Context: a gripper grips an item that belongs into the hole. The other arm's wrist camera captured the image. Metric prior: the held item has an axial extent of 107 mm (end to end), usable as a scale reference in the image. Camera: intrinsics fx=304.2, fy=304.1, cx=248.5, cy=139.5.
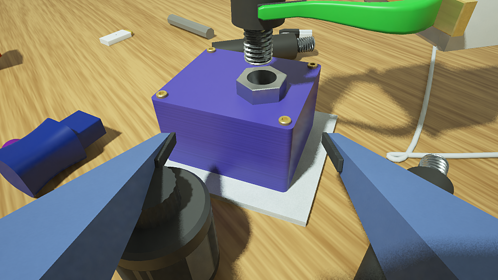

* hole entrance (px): x=261, y=77
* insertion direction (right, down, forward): [0.02, 0.76, 0.65]
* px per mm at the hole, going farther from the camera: 0.9
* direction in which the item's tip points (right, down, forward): [0.02, 0.76, 0.65]
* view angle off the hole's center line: 60.7°
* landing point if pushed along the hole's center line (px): x=258, y=75
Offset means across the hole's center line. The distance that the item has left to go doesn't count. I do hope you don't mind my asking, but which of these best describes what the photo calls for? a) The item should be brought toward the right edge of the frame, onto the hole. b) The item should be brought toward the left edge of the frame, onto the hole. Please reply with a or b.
a
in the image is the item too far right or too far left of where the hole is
too far left
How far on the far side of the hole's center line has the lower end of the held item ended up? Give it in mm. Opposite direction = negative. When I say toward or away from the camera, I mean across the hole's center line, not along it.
1.5
